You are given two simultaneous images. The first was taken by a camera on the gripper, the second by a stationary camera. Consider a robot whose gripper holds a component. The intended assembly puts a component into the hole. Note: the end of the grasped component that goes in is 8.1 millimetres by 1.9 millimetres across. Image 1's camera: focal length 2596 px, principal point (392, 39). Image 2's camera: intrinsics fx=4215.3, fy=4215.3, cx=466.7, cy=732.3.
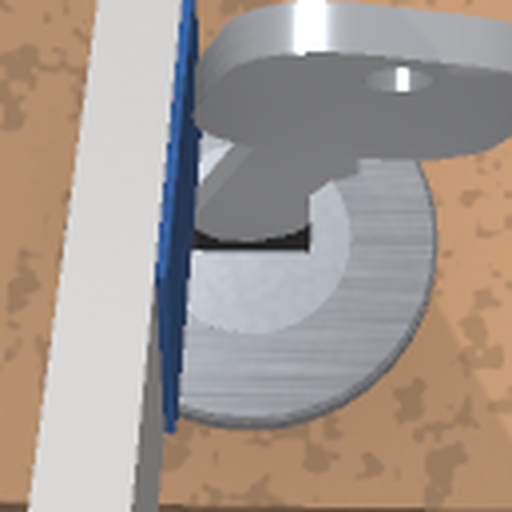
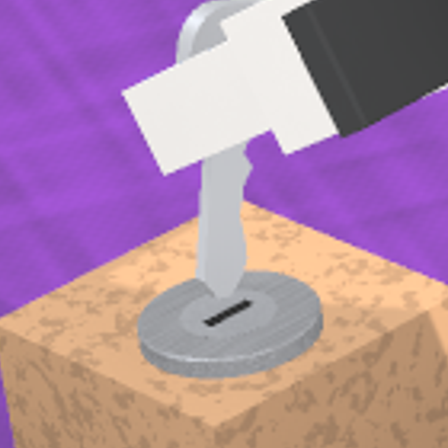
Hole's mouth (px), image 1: (252, 236)
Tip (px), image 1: (234, 227)
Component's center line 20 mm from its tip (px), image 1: (308, 149)
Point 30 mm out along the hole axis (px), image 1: (243, 112)
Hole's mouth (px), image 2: (228, 313)
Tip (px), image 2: (220, 295)
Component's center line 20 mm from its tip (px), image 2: (228, 160)
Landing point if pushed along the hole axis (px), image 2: (223, 317)
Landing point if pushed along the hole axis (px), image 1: (235, 239)
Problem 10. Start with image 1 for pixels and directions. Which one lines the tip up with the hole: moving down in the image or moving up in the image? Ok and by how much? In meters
0.000 m
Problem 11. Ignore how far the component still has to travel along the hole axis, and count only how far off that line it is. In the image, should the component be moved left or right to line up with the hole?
Right
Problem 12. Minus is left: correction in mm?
1 mm
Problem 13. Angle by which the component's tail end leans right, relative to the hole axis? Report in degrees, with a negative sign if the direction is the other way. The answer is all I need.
15
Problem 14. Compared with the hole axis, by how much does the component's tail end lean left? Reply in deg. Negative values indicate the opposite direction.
-15
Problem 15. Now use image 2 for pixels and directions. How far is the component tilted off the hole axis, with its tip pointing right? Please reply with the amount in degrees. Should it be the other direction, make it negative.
-12
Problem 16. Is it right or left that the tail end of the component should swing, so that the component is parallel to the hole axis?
Left
